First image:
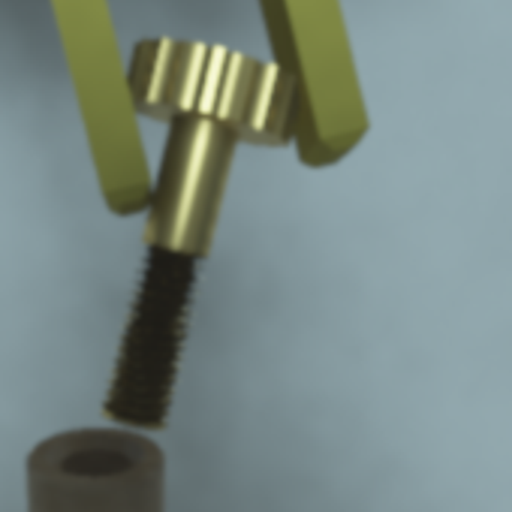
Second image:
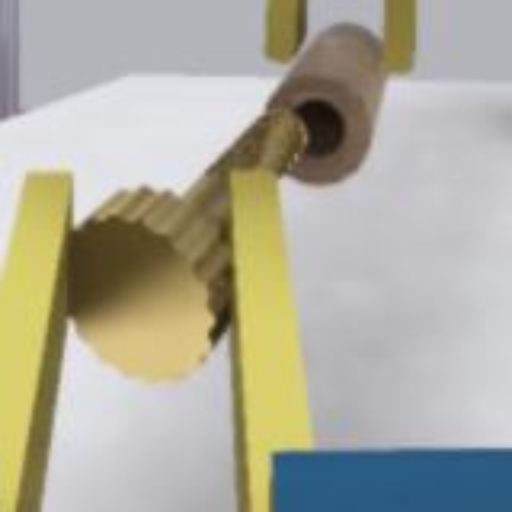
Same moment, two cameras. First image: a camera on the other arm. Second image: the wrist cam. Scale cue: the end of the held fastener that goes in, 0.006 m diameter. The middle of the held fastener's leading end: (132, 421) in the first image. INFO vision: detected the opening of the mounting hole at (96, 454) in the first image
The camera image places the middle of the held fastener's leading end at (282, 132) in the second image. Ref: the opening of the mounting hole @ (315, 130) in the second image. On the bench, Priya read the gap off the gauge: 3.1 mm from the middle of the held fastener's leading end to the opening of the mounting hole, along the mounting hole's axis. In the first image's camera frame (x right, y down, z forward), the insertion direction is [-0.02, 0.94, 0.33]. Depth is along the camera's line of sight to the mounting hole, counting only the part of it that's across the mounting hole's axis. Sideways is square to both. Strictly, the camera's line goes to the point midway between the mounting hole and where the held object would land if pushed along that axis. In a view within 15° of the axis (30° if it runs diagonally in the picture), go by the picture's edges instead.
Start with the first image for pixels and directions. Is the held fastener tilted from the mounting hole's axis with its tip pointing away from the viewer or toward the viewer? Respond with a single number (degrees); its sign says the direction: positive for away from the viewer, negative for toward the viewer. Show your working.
If it were straight, the held fastener would be seen about 66° from end-on
It's seen about 80° from end-on
Its tail end leans 80 - 66 = 14° away from the viewer, so its tip points toward the viewer
Answer: -14

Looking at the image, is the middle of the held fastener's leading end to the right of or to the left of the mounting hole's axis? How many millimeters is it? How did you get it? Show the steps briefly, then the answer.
Tip at (132, 421), mounting hole at (96, 454)
Gap along the axis ≈ 3.1 mm
Pushed straight in, it lands at (132, 454)
Its miss has a component of 36.9 px to the right
Scale that way ≈ 11.75 px/mm
Offset = 36.9 / 11.75 = 3.1 mm
Answer: right, 3.1 mm

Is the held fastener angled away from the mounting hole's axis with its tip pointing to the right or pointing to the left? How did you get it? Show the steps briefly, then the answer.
Tip at (132, 421)
30 mm back along its center line: (218, 70)
If it were straight, that would be at (132, 52)
The difference has a component of 91.5 px to the right
At about 12.76 px/mm, that's 91.5 / 12.76 = 7.2 mm
Its tail end leans asin(7.2 / 30) = 14° that way, so its tip points to the left
Answer: left

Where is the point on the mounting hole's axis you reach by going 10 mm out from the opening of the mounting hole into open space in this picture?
(94, 343)

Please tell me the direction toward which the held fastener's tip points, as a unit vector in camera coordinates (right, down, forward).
[-0.24, 0.97, 0.08]

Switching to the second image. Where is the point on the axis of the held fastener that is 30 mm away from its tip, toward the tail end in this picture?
(134, 298)

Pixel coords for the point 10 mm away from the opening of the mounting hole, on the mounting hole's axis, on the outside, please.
(303, 155)

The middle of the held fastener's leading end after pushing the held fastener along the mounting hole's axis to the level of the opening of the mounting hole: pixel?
(286, 125)
